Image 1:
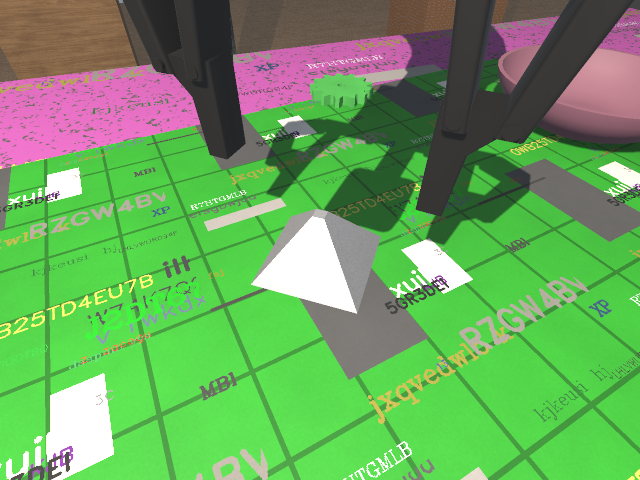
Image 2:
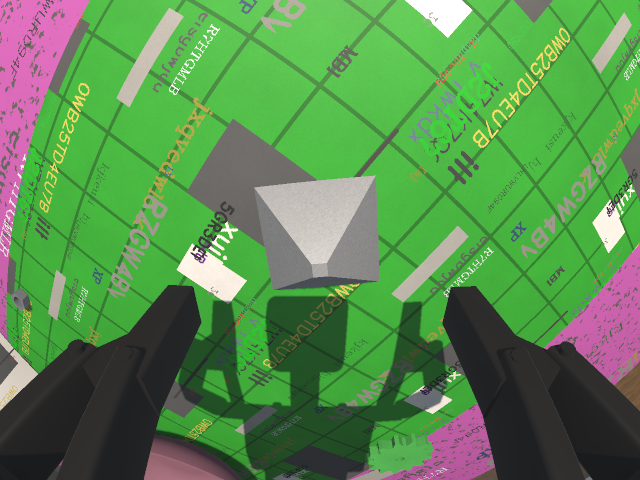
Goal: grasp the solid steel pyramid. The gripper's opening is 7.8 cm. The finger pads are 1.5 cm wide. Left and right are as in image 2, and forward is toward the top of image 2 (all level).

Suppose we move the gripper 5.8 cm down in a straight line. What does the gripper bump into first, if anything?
The table
